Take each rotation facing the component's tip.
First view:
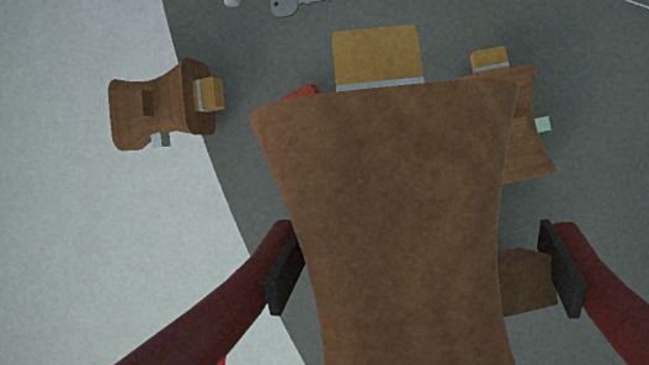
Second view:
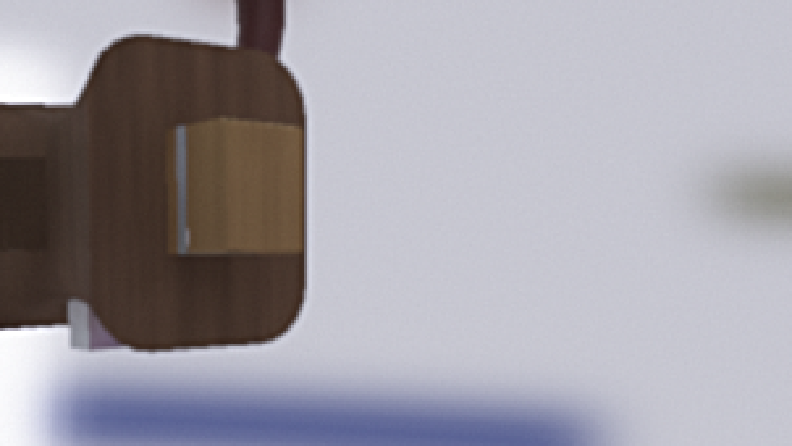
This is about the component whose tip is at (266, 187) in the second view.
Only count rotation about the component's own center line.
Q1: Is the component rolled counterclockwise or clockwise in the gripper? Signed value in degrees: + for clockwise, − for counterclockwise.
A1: -9
